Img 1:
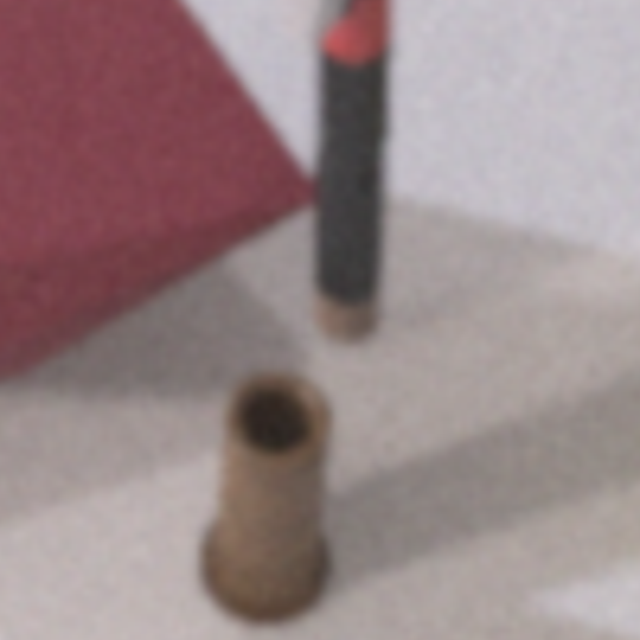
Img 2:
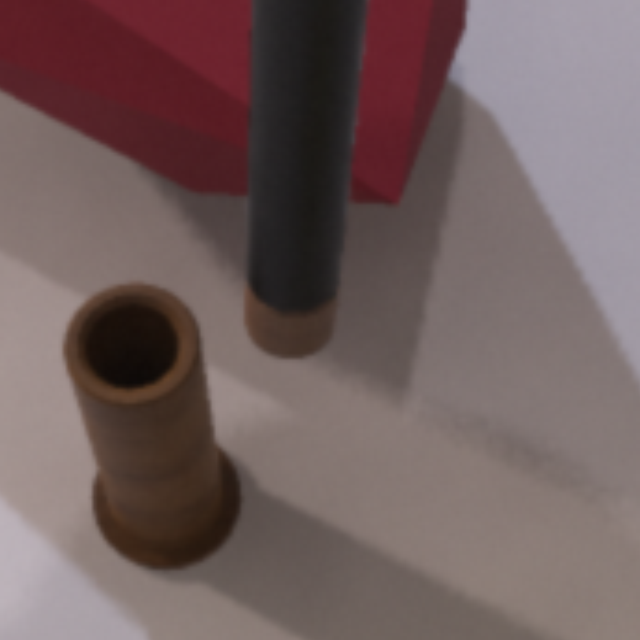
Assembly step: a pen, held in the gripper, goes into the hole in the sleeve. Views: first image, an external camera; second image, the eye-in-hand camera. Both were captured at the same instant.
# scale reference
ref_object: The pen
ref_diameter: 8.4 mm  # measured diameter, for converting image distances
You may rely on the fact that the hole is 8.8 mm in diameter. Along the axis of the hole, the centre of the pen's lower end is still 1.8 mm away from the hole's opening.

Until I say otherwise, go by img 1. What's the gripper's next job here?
Tilt the pen's top 3° to the right and 5° toward the viewer, pivoting on its leading end. Shift the pen 7 mm to the left and 13 mm toward the viewer. Then slide it straight in.
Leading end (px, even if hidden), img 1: (346, 319)
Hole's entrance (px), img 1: (278, 417)
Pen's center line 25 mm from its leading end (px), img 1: (350, 201)
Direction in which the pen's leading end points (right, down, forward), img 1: [0.04, 0.68, 0.73]
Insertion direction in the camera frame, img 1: [0.01, 0.61, 0.79]
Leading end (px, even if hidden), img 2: (289, 325)
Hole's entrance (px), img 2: (131, 343)
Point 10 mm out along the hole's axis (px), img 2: (120, 294)
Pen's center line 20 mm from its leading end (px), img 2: (297, 201)
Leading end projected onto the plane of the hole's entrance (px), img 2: (290, 333)
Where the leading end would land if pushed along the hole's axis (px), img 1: (345, 326)
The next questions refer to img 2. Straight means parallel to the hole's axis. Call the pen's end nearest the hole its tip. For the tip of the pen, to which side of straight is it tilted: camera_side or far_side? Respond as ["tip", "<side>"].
["tip", "camera_side"]
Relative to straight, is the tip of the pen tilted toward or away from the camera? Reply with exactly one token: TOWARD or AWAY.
TOWARD
